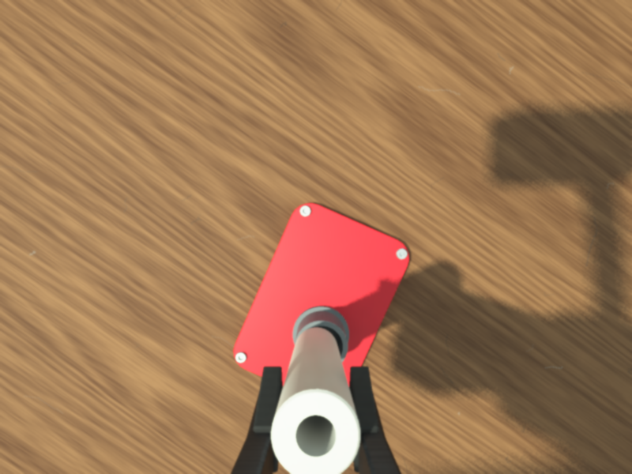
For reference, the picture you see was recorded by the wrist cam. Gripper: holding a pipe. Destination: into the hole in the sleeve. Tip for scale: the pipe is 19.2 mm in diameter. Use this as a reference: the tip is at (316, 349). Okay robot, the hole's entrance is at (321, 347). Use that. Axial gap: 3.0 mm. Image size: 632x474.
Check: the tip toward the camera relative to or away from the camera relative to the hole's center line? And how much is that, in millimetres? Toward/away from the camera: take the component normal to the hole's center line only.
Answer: 0 mm

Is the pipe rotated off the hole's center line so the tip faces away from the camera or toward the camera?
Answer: away

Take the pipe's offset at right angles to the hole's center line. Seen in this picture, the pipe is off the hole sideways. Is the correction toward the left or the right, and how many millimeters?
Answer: Toward the right, 2 mm

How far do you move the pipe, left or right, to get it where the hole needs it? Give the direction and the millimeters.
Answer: 2 mm right
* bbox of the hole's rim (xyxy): [299, 325, 342, 368]
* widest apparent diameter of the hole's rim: 43 px
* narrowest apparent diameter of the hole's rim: 42 px
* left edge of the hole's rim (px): (299, 347)
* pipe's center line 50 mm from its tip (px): (316, 378)
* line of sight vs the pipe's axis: 11 degrees
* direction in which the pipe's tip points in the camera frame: [0.00, 0.08, 1.00]
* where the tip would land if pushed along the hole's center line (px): (316, 346)
